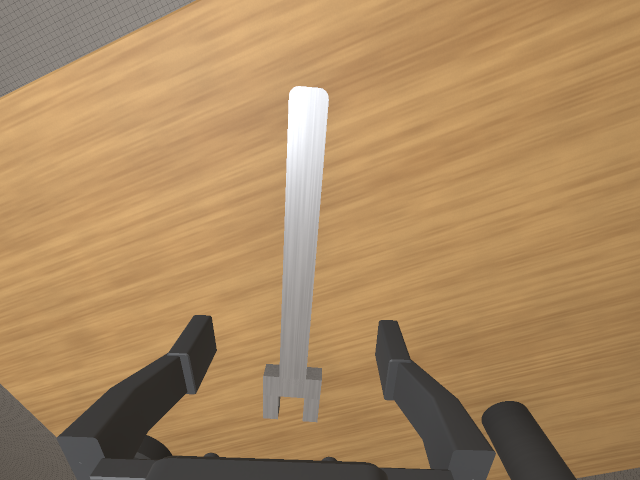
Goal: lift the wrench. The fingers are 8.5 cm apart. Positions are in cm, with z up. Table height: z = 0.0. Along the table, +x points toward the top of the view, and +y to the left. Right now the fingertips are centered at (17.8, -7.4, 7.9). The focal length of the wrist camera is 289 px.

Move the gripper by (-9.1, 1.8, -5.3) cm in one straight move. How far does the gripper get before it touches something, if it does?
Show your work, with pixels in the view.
Path of the gripper's tip: (295, 335) to (282, 380)
Height above the table: 7.9 cm to 2.6 cm
Nothing is in the way.
Answer: All the way

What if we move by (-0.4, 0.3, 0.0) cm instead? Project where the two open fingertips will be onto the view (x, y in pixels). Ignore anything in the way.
(209, 339) and (369, 344)

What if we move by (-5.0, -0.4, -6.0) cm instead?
(255, 332) and (364, 335)
